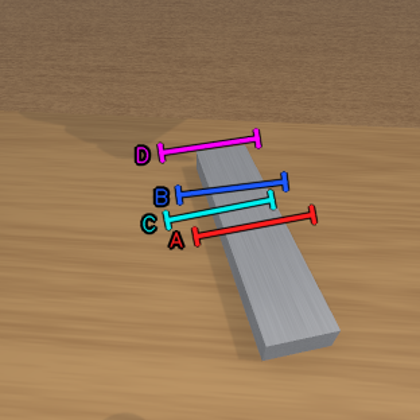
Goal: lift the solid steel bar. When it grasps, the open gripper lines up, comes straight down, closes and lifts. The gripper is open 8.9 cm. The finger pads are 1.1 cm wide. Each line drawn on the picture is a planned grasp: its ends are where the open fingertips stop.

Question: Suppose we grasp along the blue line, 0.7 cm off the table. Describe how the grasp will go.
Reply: It swings in the fingers, since they grip too far from its center of mass.
